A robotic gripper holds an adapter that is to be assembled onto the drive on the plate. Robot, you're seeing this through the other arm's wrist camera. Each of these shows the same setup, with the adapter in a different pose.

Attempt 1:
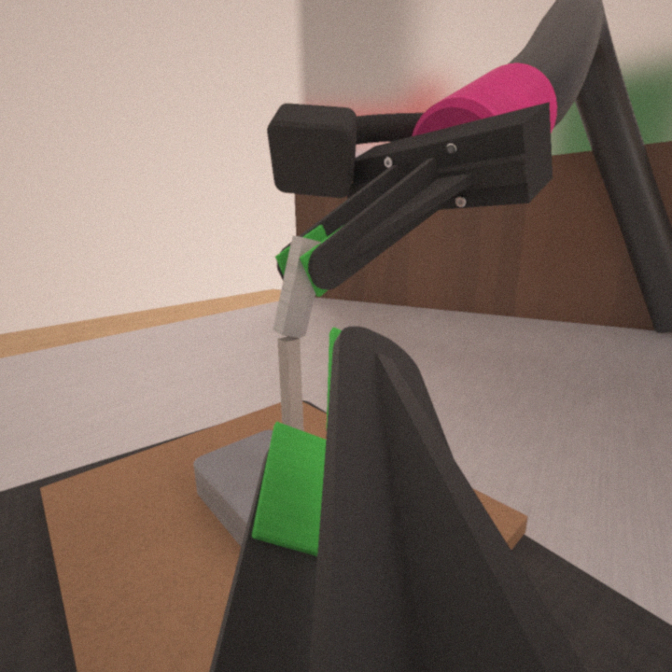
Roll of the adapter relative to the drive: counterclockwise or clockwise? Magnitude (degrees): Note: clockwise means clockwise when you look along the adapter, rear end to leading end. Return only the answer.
0 degrees
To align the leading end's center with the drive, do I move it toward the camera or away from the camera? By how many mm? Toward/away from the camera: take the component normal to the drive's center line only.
1.6 mm toward
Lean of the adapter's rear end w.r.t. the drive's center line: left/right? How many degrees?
15 degrees right
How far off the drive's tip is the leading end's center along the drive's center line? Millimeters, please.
1.7 mm

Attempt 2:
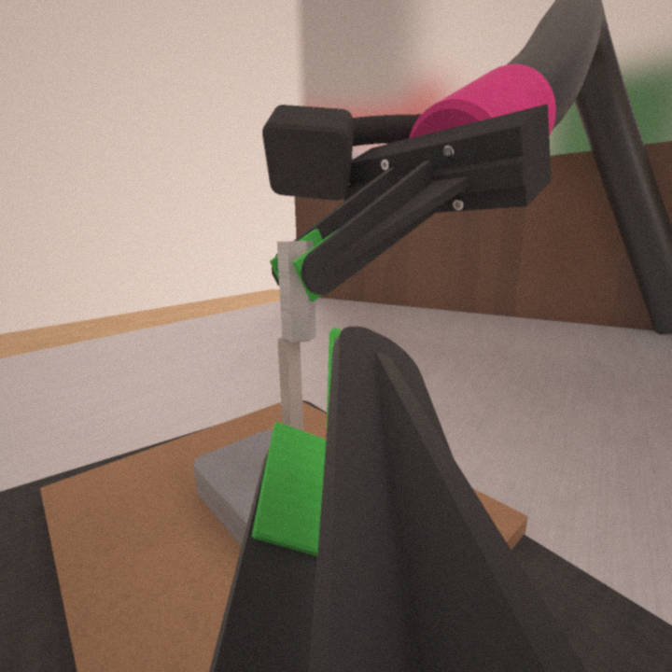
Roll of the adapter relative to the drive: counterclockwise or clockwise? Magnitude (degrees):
0 degrees
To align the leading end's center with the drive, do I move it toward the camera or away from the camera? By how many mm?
0.9 mm away
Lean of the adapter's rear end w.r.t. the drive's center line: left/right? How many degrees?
0 degrees
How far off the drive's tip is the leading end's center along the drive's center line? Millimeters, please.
0.2 mm

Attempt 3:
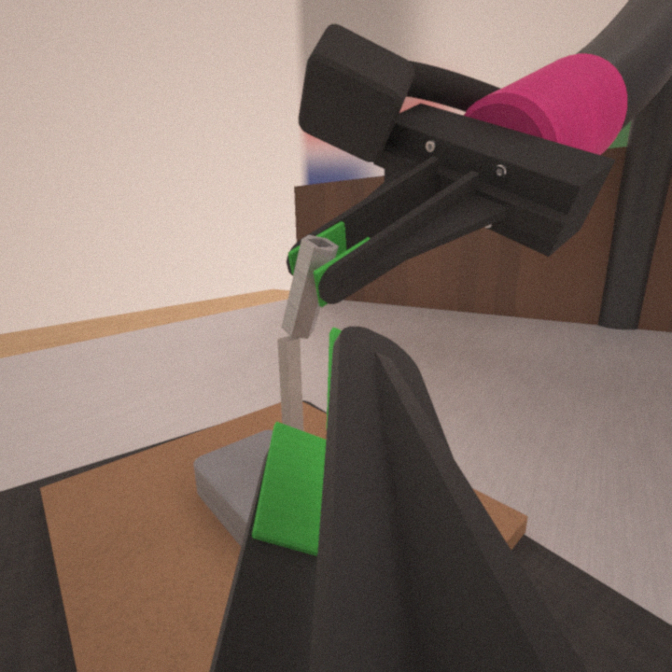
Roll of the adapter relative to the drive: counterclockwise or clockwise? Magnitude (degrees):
3 degrees counterclockwise
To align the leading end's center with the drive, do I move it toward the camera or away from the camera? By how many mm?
2.4 mm toward
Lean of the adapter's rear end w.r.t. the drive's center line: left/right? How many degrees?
14 degrees right
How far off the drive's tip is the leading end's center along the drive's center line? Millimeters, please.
2.6 mm

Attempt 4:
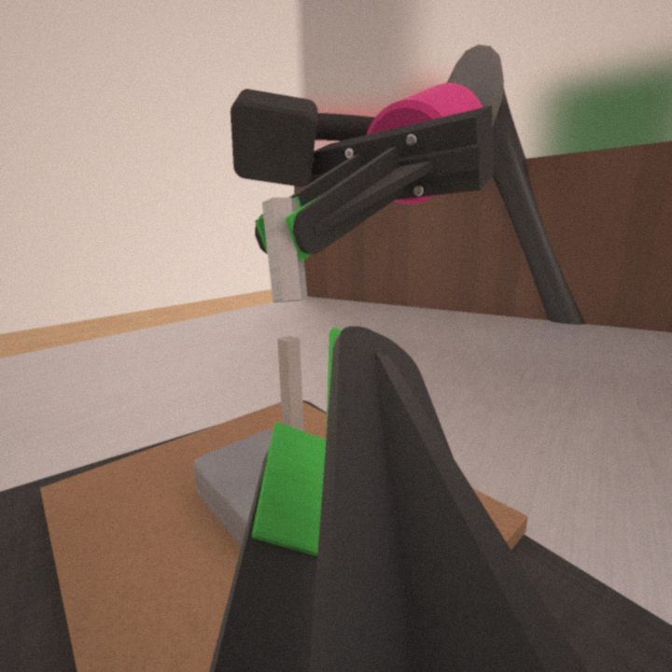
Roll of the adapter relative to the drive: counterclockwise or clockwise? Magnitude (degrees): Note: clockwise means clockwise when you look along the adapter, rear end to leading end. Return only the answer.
3 degrees counterclockwise
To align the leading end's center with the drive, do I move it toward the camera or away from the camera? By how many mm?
0.8 mm away
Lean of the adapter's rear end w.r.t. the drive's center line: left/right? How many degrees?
3 degrees left
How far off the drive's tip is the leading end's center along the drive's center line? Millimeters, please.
14.3 mm

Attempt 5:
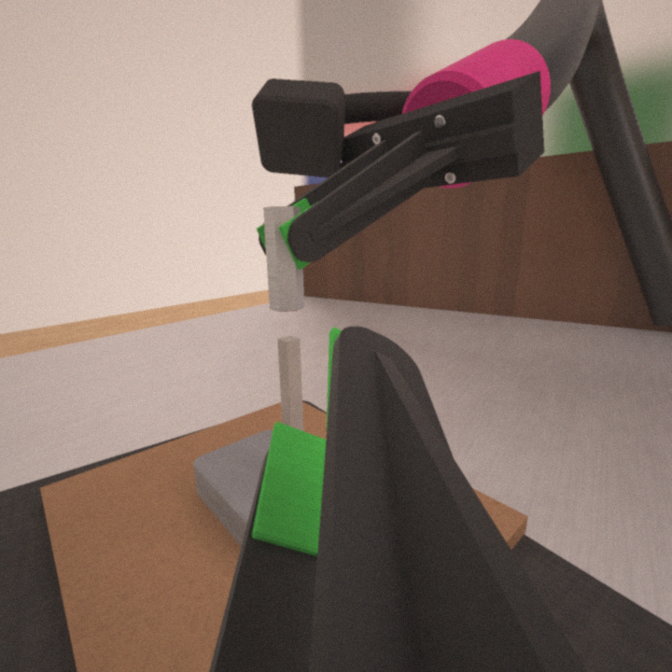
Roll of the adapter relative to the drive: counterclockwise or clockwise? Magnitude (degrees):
0 degrees
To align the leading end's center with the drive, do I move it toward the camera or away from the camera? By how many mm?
0.0 mm
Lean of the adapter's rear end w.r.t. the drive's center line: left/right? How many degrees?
0 degrees
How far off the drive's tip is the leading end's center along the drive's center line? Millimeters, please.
11.5 mm

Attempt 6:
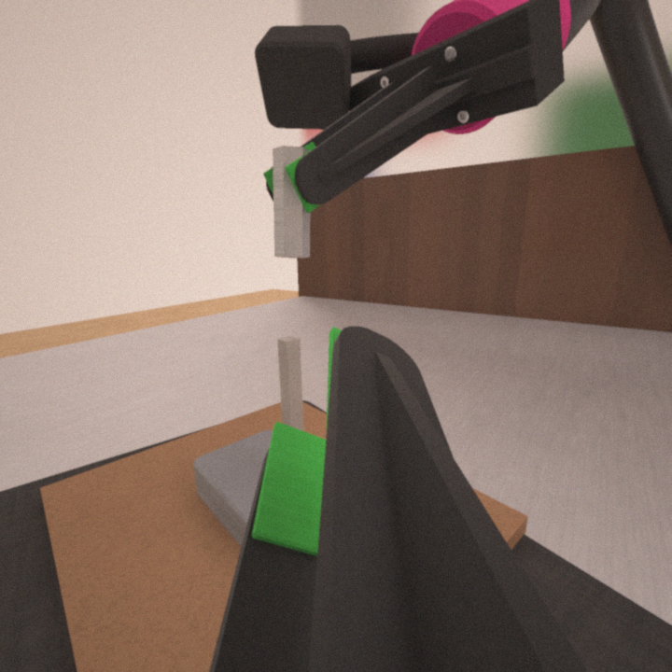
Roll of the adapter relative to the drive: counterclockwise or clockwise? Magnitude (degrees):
2 degrees clockwise
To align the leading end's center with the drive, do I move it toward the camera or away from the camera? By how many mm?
2.2 mm toward
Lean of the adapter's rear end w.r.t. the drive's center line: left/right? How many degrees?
2 degrees right
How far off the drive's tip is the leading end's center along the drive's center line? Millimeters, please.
30.1 mm
